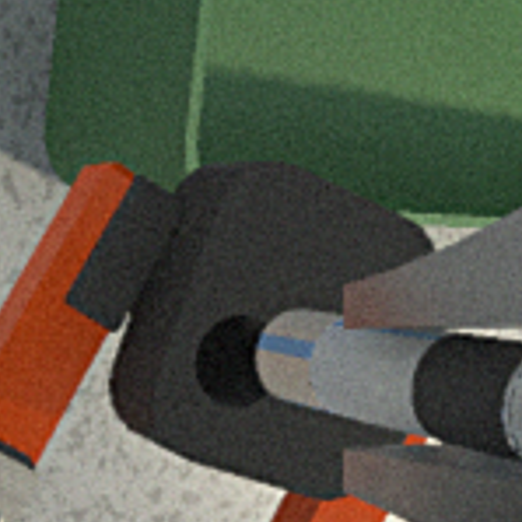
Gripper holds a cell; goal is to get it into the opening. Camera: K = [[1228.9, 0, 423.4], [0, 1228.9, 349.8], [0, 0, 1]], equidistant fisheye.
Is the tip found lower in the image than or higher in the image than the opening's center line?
Higher

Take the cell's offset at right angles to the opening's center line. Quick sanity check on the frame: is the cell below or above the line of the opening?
Above

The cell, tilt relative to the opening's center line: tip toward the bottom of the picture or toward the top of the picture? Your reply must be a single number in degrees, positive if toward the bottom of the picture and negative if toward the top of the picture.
+2
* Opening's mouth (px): [238, 362]
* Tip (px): [295, 355]
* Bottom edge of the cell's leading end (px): [284, 398]
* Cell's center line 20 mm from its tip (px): [394, 375]
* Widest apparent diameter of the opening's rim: 94 px
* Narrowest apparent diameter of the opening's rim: 83 px
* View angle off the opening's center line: 26 deg
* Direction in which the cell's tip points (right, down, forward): [-0.58, -0.10, 0.81]
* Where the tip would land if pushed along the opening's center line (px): [247, 342]
